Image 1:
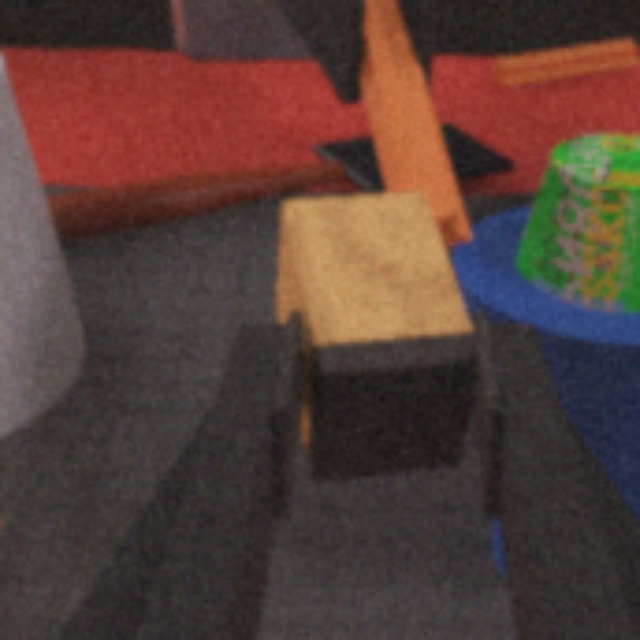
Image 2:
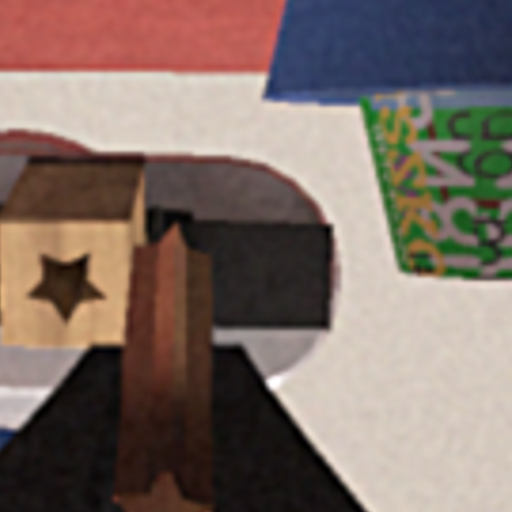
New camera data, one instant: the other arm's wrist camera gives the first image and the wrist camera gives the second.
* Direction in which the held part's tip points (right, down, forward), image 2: [0.00, -0.31, 0.95]
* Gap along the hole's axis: 7.1 mm

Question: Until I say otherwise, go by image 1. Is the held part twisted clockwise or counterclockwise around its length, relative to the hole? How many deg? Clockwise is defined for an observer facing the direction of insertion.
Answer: Counterclockwise, 27.1°

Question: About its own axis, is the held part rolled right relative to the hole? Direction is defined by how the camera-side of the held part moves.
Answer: Yes
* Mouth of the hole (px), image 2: (65, 285)

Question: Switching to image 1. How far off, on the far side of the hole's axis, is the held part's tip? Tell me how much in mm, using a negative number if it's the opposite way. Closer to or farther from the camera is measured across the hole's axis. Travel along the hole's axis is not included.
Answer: 9.0

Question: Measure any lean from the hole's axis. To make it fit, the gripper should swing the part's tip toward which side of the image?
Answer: Right
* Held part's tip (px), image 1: (437, 238)
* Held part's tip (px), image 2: (169, 261)
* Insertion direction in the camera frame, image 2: [0.04, -0.30, 0.95]
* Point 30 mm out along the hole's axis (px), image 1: (303, 83)
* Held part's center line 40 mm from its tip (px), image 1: (382, 37)

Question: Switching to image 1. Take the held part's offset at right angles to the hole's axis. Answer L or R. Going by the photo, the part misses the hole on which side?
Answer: R

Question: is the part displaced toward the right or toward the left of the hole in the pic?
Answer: toward the right
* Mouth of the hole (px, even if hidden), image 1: (348, 249)
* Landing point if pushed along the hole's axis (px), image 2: (173, 238)
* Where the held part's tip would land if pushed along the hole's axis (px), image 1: (451, 280)

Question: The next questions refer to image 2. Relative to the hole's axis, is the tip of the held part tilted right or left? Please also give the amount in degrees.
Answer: Left, 2.5°

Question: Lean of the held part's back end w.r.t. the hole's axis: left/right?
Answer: Right
